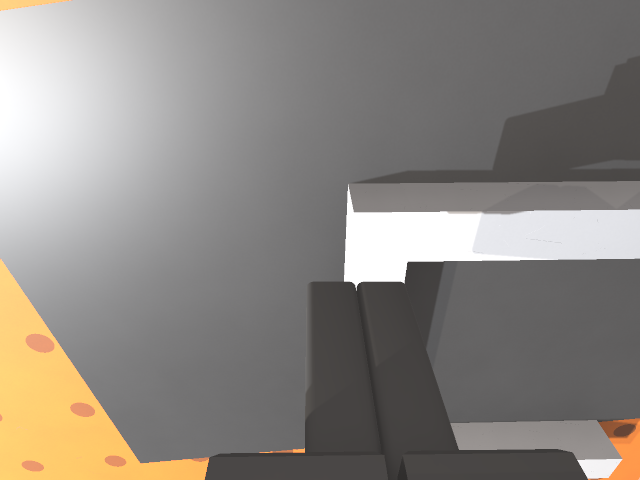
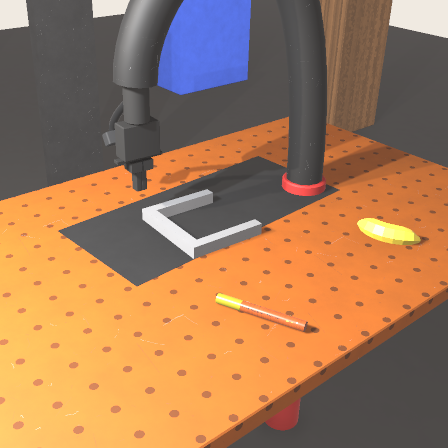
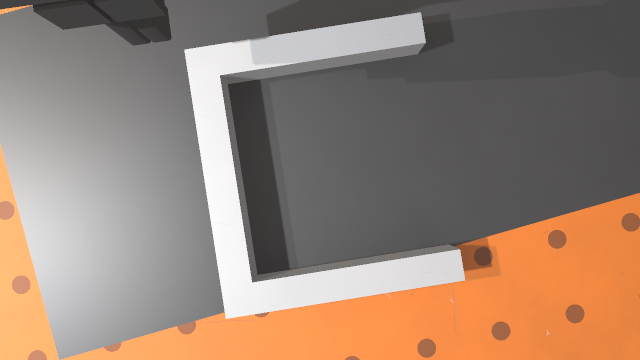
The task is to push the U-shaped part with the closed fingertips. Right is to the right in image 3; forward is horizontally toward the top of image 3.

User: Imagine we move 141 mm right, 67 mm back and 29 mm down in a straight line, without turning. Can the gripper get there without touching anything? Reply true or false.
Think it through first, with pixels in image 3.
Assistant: Path of the gripper's tip: (149, 26) to (414, 160)
Height above the table: 65 mm to 36 mm
Nothing is in the way.
Answer: true
